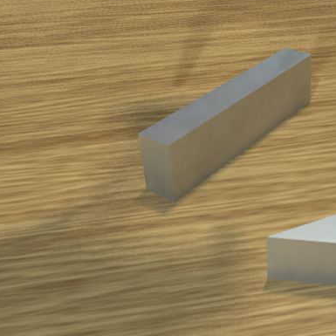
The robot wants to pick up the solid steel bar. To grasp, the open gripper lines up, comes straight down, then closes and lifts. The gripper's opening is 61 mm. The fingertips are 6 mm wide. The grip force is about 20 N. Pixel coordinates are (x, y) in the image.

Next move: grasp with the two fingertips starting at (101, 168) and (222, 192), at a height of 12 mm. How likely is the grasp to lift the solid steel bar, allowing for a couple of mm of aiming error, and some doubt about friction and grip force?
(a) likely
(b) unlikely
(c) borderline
b
